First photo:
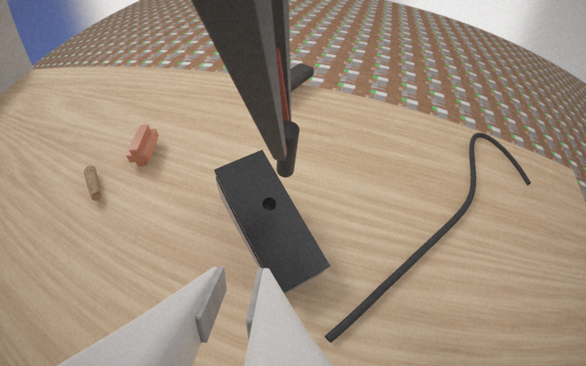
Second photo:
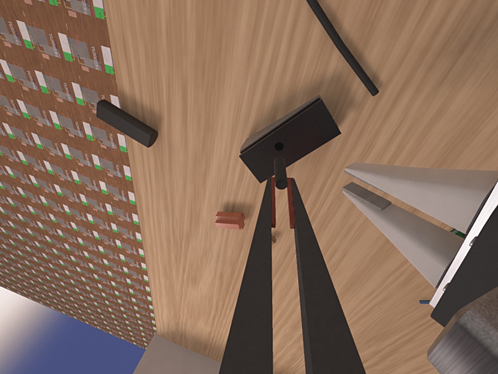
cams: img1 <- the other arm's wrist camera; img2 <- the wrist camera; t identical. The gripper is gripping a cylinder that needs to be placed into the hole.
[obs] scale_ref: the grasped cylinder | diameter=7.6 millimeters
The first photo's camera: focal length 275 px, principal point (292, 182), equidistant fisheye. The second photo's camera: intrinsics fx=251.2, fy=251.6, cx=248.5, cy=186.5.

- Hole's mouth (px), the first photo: (269, 203)
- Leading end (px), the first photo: (285, 169)
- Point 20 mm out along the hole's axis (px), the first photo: (272, 190)
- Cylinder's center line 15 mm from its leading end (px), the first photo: (286, 151)
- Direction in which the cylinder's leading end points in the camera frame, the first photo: [-0.06, 0.42, 0.91]
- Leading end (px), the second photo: (279, 161)
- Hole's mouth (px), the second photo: (279, 146)
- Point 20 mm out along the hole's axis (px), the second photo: (280, 155)
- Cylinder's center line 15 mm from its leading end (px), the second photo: (280, 172)
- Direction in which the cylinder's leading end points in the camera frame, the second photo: [0.06, -0.56, 0.83]
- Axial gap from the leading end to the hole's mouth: 41 mm
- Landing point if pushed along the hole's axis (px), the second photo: (277, 142)
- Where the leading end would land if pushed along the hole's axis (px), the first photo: (275, 201)

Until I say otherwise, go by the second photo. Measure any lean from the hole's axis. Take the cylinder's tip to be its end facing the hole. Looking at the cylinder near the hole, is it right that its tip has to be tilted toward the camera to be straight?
No

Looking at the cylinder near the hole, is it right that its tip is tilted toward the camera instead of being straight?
Yes

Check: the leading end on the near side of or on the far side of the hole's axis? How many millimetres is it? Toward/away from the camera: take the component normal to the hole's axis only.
4 mm to the near side

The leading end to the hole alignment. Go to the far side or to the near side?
Far side

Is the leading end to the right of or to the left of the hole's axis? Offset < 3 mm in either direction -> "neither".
neither

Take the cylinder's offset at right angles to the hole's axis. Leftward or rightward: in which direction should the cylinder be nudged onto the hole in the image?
Rightward
